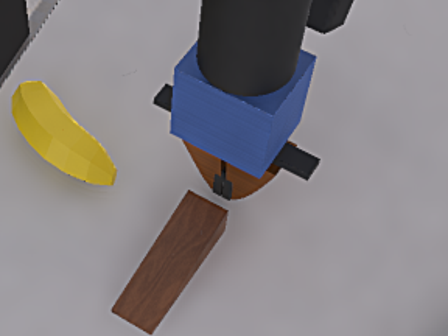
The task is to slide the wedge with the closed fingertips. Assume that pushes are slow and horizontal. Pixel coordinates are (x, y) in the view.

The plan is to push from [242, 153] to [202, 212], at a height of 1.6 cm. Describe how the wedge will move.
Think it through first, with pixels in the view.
In the view, it goes mostly down.
The center of mass is at [179, 250]. Projected to the push's height, it's at [180, 243].
The push's line passes through the center of mass.
Pushing down, through the center of mass, slides it with almost no turn.
Answer: It slides along with almost no turn.
